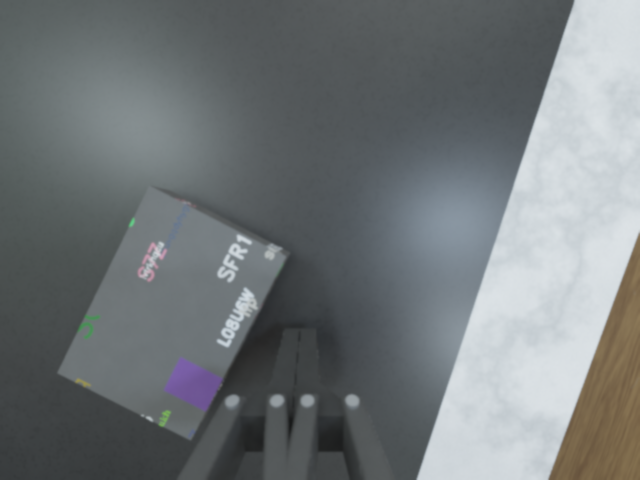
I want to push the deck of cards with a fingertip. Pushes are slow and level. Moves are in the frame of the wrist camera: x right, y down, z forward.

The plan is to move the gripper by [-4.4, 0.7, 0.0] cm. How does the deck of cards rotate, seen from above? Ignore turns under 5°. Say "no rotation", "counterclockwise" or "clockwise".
clockwise

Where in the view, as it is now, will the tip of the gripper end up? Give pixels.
[208, 357]

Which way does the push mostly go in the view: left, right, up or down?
left

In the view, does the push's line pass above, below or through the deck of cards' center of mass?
Below it
